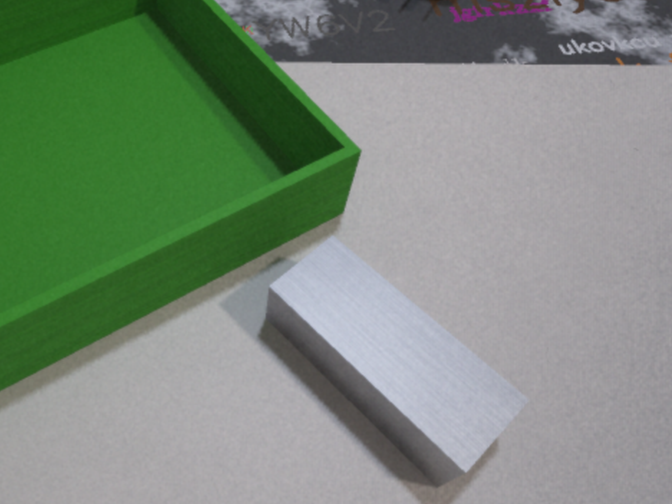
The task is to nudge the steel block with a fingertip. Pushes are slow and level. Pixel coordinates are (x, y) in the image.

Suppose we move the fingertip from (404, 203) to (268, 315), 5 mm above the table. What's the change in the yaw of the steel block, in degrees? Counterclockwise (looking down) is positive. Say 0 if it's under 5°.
44

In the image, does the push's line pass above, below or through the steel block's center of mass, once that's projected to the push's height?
Above it

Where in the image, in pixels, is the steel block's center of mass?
(381, 354)
